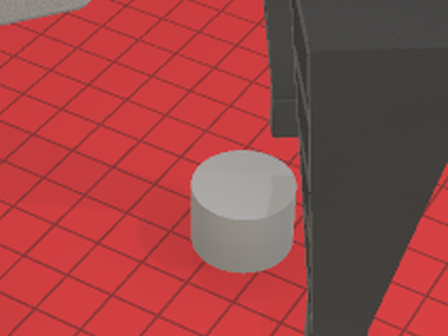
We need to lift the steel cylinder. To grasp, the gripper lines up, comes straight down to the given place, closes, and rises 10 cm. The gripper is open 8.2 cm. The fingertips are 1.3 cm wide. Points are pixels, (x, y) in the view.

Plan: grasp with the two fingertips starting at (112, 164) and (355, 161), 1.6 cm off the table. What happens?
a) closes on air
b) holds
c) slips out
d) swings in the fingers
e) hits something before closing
c
